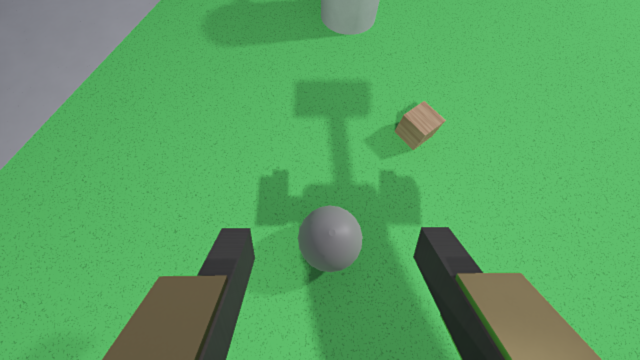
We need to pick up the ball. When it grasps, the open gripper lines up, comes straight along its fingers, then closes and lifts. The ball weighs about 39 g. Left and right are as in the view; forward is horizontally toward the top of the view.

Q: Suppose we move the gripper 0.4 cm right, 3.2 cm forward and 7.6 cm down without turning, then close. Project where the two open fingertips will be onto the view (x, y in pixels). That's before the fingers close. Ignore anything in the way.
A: (283, 214) and (378, 213)

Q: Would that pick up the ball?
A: Yes

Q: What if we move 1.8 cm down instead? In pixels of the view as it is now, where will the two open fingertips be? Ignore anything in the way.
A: (261, 246) and (403, 245)

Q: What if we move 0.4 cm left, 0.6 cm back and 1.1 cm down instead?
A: (248, 257) and (401, 255)

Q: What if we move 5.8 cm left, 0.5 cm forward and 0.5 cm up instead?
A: (124, 228) and (295, 227)

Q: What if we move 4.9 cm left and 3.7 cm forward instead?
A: (167, 170) and (315, 170)

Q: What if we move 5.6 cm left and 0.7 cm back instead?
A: (130, 257) and (300, 255)

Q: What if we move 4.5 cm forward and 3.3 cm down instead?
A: (271, 179) and (386, 179)

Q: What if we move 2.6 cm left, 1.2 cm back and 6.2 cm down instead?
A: (235, 270) and (347, 269)

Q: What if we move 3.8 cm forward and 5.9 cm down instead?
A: (277, 200) and (378, 200)
